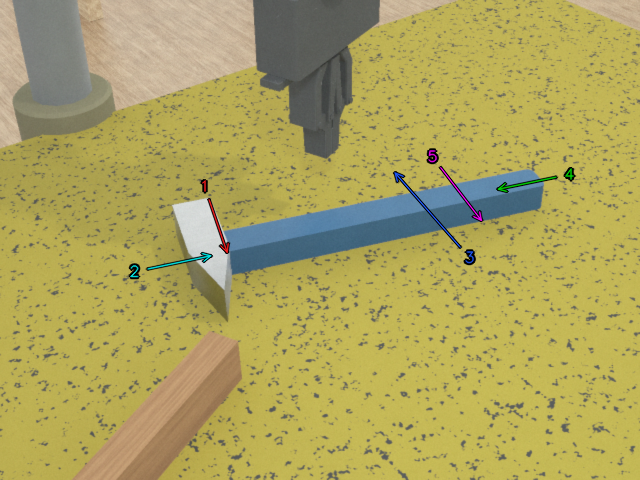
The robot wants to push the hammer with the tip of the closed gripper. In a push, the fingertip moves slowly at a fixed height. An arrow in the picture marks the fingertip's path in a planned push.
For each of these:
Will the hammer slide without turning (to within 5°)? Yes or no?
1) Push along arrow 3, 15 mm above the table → No
